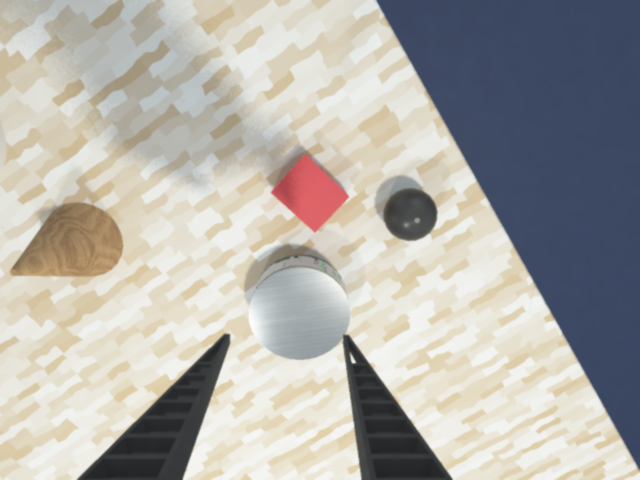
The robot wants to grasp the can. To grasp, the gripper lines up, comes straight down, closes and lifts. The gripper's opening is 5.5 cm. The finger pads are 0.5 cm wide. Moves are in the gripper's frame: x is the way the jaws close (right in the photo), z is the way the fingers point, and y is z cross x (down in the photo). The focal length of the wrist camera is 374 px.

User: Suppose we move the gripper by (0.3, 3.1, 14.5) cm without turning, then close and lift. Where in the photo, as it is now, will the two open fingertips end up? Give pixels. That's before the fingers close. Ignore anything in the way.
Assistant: (268, 284) and (330, 285)

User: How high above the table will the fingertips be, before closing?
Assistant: 1.1 cm

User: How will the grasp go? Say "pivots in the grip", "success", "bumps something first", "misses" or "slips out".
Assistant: bumps something first

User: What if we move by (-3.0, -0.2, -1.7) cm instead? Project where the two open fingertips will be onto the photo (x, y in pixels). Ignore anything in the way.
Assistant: (153, 353) and (278, 353)

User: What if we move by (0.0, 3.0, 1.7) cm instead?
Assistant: (238, 370) and (338, 371)
